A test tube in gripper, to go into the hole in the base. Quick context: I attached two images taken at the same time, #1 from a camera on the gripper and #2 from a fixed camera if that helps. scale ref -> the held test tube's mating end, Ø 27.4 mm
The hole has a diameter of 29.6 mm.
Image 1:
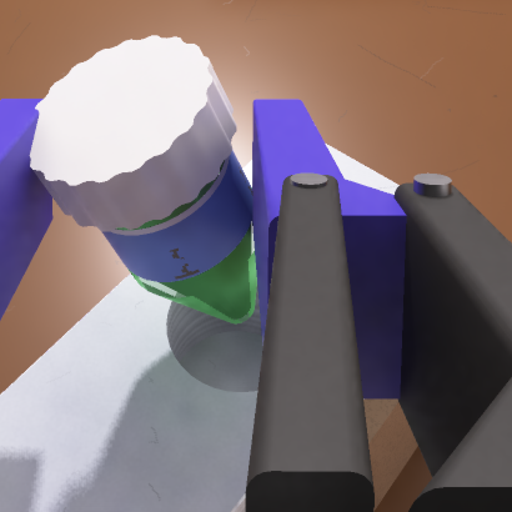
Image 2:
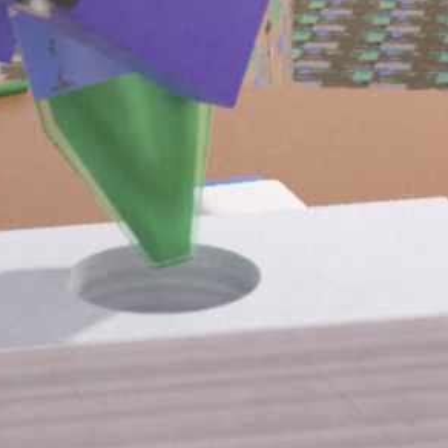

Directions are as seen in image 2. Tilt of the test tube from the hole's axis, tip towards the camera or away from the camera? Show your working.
If it were straight, the test tube would be seen about 69° from end-on
It's seen about 84° from end-on
Its back end leans 84 - 69 = 15° away from the camera, so its tip points towards the camera
Answer: Towards
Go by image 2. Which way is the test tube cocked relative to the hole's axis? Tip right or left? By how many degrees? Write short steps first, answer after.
Tip at (173, 263)
20 mm back along its center line: (137, 136)
If it were straight, that would be at (169, 137)
The difference has a component of 32.3 px left
At about 6.66 px/mm, that's 32.3 / 6.66 = 4.8 mm
Its back end leans asin(4.8 / 20) = 14° that way, so its tip points right
Answer: 14 degrees right
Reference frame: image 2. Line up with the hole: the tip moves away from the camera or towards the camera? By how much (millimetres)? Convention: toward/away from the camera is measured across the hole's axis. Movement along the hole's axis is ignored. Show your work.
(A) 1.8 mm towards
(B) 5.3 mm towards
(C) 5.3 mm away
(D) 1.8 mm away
Image 2: tip at (173, 263), hole at (162, 276)
Image 1: tip at (239, 308), hole at (239, 323)
Let g be the gap along the axis, d the offset away from image 2's camera, and s the offset to the right in image 2
s ≈ 1.6 mm
In image 2 it looks 2.0 mm out along the axis: 0.93 g + 0.37 d = 2.0
In image 1 it looks -0.1 mm across the axis (right is positive): -0.69 d + 0.73 s = -0.1
Solving: g = 1.4 mm, d = 1.8 mm
Answer: A
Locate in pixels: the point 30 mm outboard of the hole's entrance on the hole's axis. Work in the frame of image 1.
(241, 230)
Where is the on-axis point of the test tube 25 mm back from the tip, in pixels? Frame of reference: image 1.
(193, 233)
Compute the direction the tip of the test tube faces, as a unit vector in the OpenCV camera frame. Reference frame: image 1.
[0.36, 0.74, 0.57]
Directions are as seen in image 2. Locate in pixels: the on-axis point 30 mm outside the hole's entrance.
(157, 85)
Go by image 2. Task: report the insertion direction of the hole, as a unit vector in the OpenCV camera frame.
[0.05, 0.96, 0.27]
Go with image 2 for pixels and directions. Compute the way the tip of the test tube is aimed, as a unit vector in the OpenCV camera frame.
[0.27, 0.96, -0.02]
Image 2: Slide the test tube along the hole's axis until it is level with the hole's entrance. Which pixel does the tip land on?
(173, 271)
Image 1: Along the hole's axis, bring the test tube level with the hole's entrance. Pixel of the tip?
(239, 312)
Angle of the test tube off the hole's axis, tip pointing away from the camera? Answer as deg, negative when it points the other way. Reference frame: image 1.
-1
